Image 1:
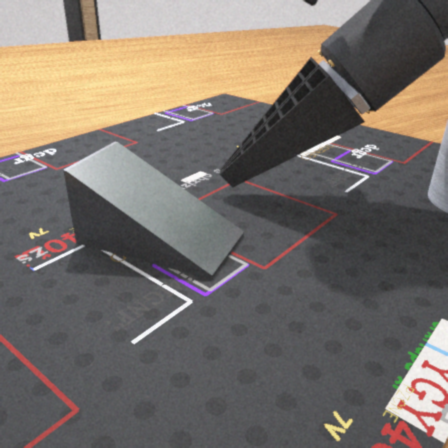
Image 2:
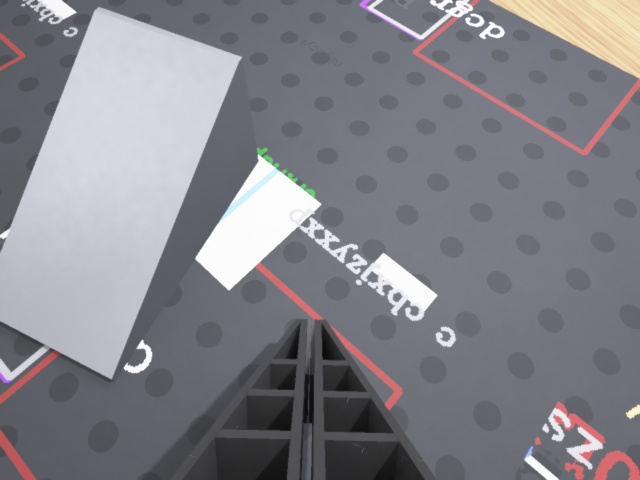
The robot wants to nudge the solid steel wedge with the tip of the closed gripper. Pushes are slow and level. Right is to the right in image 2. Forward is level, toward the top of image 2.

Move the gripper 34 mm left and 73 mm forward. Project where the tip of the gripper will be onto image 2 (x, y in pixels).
(219, 142)

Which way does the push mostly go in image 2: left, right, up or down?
up

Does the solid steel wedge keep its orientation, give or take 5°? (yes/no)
no
